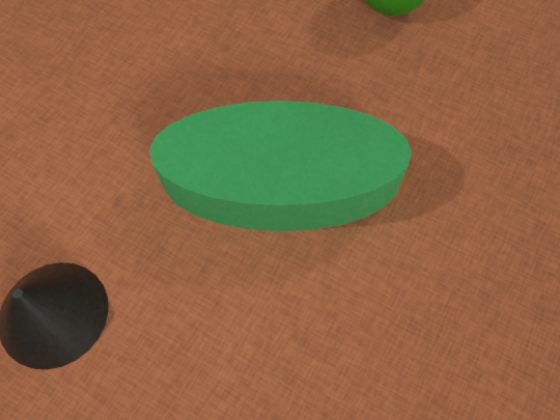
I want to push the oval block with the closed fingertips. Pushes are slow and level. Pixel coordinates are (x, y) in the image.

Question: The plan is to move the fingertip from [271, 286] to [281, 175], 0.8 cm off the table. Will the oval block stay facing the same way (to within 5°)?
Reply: Yes
